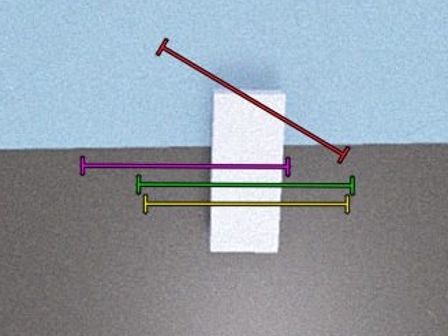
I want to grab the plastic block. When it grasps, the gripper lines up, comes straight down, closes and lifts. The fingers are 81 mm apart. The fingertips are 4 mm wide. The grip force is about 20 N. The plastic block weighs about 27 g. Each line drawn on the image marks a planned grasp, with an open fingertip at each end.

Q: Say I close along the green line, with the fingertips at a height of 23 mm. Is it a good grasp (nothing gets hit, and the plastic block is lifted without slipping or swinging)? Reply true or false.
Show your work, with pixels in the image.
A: Open fingertips: (138, 184) and (352, 185)
Way in: clear.
Between the pads: nothing. They close 4 mm short of it.
Answer: false
